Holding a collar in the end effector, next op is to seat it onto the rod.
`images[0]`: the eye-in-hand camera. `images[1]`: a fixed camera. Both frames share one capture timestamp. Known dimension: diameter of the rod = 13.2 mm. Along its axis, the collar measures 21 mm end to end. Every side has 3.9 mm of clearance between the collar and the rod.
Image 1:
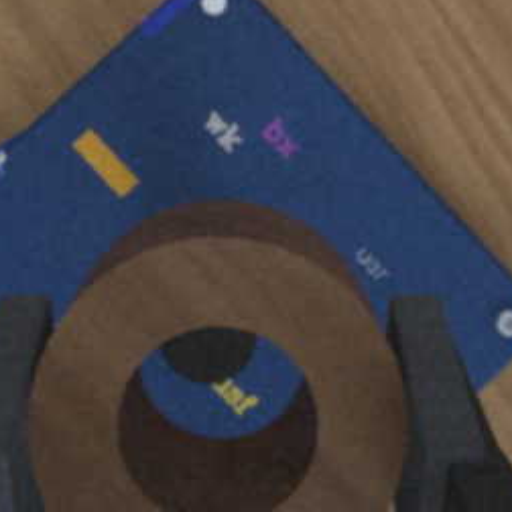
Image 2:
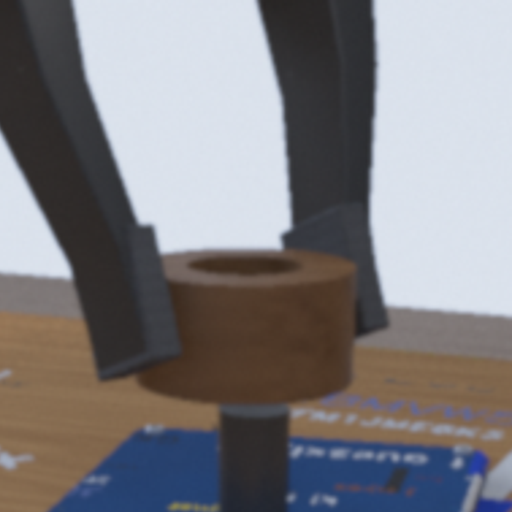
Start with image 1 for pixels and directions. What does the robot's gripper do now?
It's lined up and straight, so slide it straight on.
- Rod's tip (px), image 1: [207, 334]
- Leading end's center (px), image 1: [221, 355]
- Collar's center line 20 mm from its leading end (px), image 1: [218, 423]
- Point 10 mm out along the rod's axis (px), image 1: [204, 362]
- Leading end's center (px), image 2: [243, 379]
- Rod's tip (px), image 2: [254, 408]
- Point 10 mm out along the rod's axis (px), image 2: [255, 354]
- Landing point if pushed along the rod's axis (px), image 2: [243, 408]
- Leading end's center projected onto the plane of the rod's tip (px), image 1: [222, 340]
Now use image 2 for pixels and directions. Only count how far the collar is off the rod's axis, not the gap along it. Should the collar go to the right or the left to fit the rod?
It should go to the right.
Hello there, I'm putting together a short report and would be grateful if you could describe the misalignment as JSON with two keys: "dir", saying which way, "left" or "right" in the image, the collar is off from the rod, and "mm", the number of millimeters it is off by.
{"dir": "left", "mm": 2.1}
